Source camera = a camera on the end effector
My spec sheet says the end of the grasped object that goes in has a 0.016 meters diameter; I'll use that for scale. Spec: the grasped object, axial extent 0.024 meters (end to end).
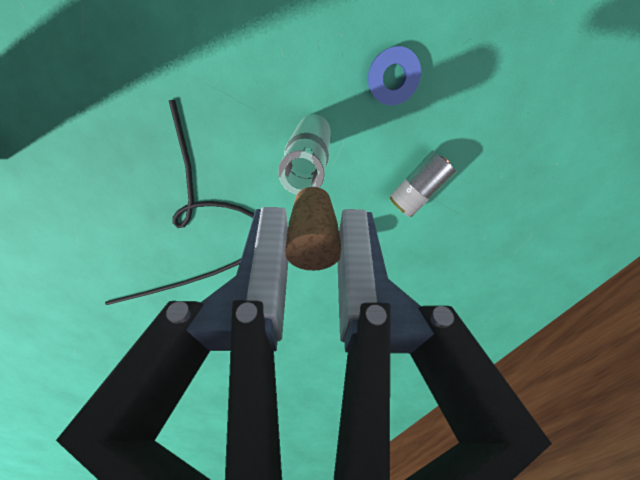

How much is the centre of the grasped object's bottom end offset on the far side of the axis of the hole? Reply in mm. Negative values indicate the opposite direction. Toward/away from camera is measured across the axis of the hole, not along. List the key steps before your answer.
Leading end at (312, 201), hole at (301, 174)
Gap along the axis ≈ 43.8 mm
Pushed straight in, it lands at (318, 164)
Its miss has a component of 14.0 px towards the camera
Scale that way ≈ 1.98 px/mm
Offset = 14.0 / 1.98 = 7.1 mm
Answer: -7.1
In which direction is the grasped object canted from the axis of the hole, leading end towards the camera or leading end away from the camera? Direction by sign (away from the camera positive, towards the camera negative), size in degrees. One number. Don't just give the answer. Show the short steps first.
If it were straight, the grasped object would be seen about 24° from end-on
It's seen about 39° from end-on
Its back end leans 39 - 24 = 15° away from the camera, so its leading end points towards the camera
Answer: -15
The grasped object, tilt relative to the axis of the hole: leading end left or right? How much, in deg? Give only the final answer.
7° left
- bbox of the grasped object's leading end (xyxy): [295, 186, 330, 214]
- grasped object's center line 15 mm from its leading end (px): (313, 231)
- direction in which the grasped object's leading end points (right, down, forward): [-0.02, -0.73, 0.68]
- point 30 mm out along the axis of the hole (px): (294, 198)
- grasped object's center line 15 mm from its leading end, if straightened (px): (309, 220)
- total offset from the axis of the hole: 10.1 mm
